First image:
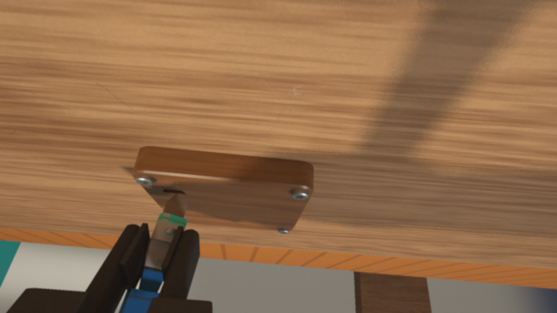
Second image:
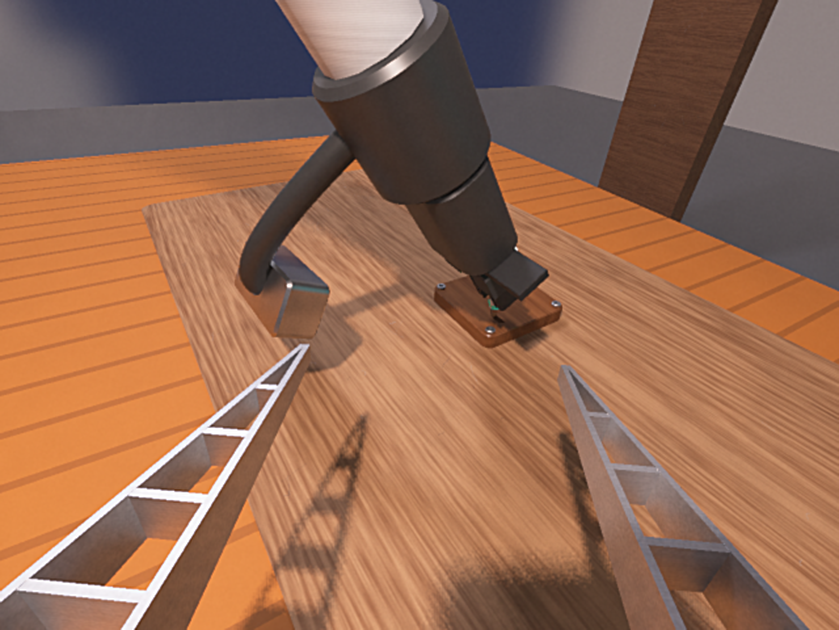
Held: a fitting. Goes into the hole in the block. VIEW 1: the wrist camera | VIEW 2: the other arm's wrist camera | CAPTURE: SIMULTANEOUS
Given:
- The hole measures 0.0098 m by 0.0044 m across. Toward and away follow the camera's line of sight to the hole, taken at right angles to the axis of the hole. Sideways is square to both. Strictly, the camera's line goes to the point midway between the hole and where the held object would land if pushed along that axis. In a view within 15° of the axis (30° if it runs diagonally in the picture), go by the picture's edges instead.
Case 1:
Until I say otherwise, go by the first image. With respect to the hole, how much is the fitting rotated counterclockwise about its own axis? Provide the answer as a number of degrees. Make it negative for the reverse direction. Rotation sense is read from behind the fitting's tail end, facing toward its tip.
-29.8
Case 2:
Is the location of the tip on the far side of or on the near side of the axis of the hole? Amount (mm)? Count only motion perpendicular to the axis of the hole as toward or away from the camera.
near side, 3 mm
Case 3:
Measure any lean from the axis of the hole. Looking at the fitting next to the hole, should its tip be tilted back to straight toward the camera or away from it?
Its tip should be tilted back away from the camera.
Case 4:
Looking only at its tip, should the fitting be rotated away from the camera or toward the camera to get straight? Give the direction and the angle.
Away from the camera, 2.7°
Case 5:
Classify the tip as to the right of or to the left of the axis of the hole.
right
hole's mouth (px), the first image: (173, 191)
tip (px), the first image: (181, 195)
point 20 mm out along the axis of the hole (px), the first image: (161, 240)
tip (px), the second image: (492, 314)
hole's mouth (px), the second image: (498, 319)
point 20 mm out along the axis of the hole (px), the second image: (502, 295)
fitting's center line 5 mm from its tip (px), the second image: (493, 309)
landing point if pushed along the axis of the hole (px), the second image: (491, 317)
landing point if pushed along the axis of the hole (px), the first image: (182, 190)
